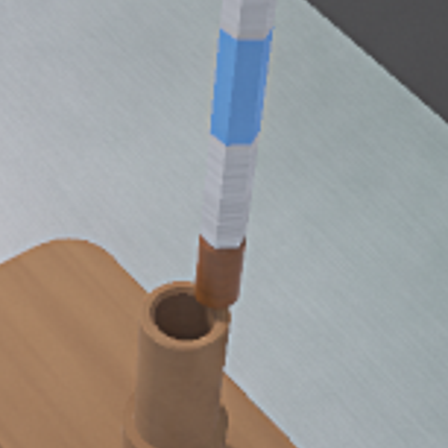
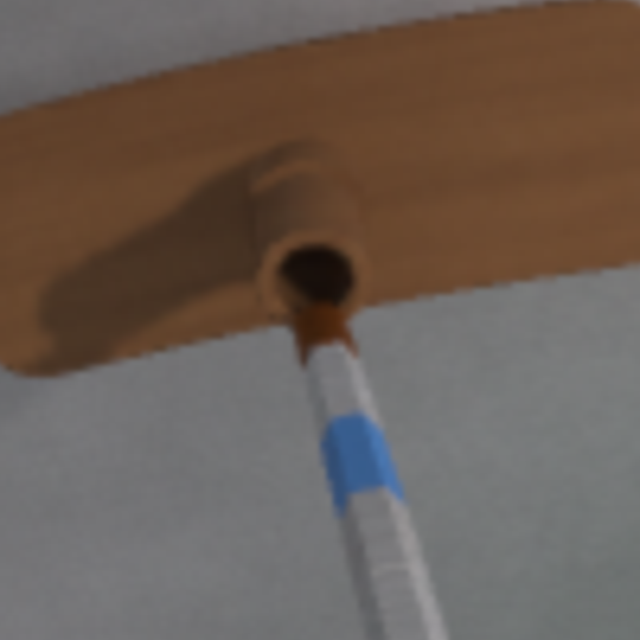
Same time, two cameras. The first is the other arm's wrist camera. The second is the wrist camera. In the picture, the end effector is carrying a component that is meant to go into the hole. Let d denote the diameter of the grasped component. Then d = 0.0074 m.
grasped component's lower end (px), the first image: (216, 297)
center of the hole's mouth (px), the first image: (185, 313)
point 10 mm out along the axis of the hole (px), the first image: (189, 272)
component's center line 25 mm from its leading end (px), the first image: (229, 177)
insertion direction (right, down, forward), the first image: [-0.02, 0.66, 0.75]
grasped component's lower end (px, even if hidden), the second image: (319, 324)
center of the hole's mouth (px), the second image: (312, 282)
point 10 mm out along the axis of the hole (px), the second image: (315, 308)
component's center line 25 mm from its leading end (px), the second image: (342, 406)
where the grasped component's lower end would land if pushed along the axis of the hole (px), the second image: (319, 323)
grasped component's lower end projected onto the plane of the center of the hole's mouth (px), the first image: (216, 298)

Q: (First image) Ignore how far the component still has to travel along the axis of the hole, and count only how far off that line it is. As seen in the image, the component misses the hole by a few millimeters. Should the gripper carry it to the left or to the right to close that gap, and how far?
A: To the left, 5 mm

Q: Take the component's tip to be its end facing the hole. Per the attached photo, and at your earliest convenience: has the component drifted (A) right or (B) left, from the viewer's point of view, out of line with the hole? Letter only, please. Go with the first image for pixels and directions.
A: A

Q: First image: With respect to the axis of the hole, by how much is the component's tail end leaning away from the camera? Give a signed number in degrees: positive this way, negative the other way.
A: 5

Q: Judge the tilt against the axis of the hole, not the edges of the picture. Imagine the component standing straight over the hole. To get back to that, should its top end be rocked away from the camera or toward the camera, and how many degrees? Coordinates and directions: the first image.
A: Toward the camera, 5 degrees.

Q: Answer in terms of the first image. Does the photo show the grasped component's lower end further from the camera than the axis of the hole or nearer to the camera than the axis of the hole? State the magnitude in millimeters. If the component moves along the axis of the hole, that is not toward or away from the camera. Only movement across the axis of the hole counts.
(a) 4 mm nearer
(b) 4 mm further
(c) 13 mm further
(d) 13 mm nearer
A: b

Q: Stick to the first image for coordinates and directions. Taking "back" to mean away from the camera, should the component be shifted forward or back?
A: forward

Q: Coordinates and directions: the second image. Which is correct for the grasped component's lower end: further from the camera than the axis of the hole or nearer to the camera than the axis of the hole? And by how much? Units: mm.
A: further, 6 mm

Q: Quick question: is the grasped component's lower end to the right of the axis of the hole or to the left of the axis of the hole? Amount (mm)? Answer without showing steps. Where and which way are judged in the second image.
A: 0 mm
